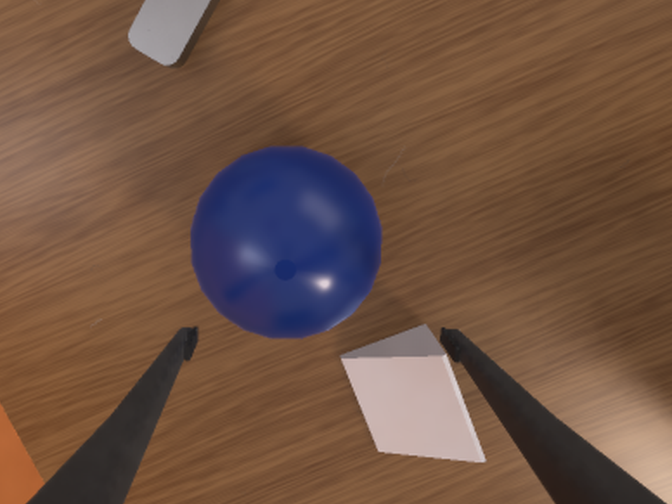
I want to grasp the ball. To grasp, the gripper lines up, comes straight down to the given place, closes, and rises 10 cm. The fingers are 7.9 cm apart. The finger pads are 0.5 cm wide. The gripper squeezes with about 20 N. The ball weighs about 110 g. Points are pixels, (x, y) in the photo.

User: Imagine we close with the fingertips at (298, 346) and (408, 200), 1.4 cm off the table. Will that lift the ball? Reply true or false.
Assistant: false
